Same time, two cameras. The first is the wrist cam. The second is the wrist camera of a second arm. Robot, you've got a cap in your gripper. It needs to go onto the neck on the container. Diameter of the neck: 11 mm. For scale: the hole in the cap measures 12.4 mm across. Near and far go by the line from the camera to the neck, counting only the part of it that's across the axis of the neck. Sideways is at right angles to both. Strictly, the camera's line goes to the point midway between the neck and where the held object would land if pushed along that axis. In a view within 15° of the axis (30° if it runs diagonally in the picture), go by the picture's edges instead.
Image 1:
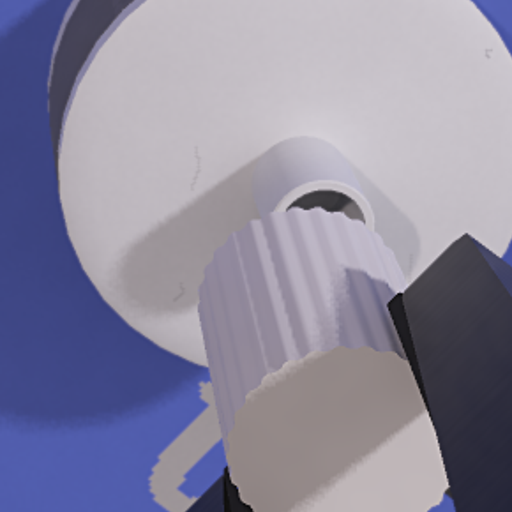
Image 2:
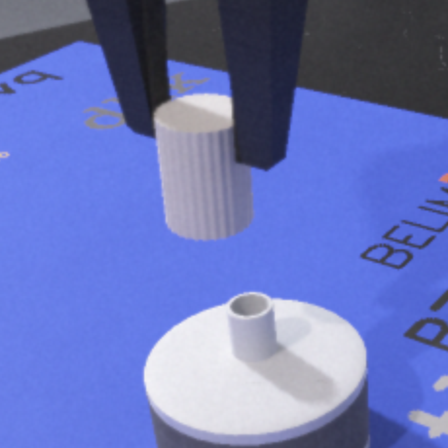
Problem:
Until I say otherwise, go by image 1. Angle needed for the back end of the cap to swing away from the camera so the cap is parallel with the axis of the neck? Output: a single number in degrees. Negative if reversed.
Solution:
-1
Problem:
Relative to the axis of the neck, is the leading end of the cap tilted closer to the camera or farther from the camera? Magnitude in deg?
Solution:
Closer, 1°
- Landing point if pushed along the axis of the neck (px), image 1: [252, 177]
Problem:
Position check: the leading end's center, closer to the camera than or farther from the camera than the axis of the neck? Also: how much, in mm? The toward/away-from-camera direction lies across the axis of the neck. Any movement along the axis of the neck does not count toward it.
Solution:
Closer, 8 mm
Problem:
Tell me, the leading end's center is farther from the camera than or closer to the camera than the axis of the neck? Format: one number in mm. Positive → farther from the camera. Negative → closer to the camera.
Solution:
-8
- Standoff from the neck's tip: 28 mm
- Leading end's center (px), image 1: [300, 298]
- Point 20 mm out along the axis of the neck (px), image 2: [240, 229]
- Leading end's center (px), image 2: [210, 217]
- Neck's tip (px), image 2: [249, 305]
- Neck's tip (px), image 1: [322, 229]
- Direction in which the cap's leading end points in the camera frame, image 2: [0.00, 0.82, 0.57]
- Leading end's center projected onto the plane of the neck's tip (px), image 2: [224, 326]
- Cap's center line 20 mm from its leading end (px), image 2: [202, 129]
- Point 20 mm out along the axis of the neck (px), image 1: [362, 318]
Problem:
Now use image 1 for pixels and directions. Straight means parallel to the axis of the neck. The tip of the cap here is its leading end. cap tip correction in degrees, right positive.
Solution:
-2
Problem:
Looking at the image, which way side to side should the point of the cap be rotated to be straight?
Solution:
Left
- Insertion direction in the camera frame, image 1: [0.01, -0.34, 0.94]
